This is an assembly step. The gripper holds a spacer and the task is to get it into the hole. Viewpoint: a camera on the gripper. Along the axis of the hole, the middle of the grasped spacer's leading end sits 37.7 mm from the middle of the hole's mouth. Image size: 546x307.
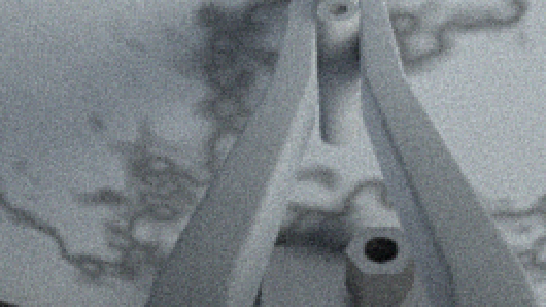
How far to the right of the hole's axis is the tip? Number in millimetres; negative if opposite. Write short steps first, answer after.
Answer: Tip at (339,133), hole at (380,249)
Gap along the axis ≈ 37.7 mm
Pushed straight in, it lands at (341,258)
Its miss has a component of 39.1 px to the left
Scale that way ≈ 4.82 px/mm
Offset = 39.1 / 4.82 = 8.1 mm
So: -8.1

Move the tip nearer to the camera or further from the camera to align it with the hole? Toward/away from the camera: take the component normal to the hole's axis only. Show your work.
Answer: Tip at (339,133), hole at (380,249)
Gap along the axis ≈ 37.7 mm
Pushed straight in, it lands at (341,258)
Its miss has a component of 8.9 px nearer to the camera
Scale that way ≈ 3.64 px/mm
Offset = 8.9 / 3.64 = 2.4 mm
So: Further

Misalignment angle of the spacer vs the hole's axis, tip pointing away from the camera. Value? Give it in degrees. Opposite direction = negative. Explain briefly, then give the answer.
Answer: If it were straight, the spacer would be seen about 46° from end-on
It's seen about 46° from end-on
Its tail end leans 46 - 46 = 0°
So: 0
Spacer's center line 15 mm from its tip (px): (338,70)
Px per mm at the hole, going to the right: 4.8
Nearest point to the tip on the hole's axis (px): (385,124)
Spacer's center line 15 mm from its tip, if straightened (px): (338,70)
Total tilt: 1°
